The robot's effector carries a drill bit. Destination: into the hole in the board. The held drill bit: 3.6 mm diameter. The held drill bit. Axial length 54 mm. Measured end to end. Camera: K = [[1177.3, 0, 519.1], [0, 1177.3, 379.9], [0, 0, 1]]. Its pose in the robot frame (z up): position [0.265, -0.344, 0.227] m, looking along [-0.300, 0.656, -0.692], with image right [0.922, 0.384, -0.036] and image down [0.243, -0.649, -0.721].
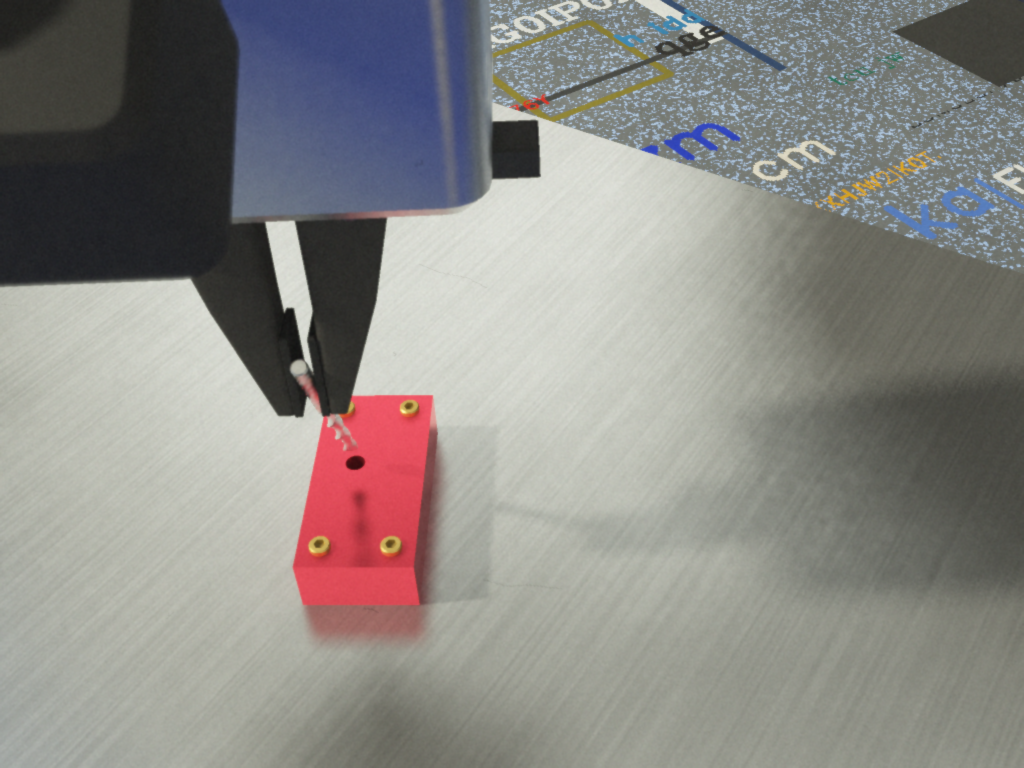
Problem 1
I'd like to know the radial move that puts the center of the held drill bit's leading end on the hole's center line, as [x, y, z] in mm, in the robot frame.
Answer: [-1.1, 2.2, 0.0]
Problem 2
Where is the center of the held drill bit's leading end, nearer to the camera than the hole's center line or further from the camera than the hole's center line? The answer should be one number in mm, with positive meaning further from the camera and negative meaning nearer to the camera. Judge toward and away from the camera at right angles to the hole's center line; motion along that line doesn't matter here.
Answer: -2
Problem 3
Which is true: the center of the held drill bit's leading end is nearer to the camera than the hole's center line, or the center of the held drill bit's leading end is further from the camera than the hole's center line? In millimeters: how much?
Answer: 2 mm nearer
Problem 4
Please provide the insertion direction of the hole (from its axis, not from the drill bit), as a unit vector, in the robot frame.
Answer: [0.00, 0.00, -1.00]
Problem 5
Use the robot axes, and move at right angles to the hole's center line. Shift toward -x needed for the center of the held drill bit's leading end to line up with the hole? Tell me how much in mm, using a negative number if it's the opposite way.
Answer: 1
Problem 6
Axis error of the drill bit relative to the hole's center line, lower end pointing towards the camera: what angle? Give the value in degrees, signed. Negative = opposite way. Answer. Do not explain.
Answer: -25
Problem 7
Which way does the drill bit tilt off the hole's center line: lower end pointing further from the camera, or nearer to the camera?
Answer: Further
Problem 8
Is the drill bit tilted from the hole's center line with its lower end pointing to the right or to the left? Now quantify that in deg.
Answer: 7° right
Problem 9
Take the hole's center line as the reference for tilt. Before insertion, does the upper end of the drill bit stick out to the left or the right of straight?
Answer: left
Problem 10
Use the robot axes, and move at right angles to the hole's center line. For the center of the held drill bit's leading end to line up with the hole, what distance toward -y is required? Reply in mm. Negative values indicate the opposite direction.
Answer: -2
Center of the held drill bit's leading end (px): [350, 447]
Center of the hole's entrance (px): [355, 462]
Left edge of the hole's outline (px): [345, 464]
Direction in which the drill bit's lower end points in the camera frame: [0.06, 0.35, 0.94]
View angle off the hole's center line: 43°
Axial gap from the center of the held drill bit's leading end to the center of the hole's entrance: 8 mm
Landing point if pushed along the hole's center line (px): [355, 470]
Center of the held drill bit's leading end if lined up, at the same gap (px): [351, 440]
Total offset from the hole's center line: 2 mm
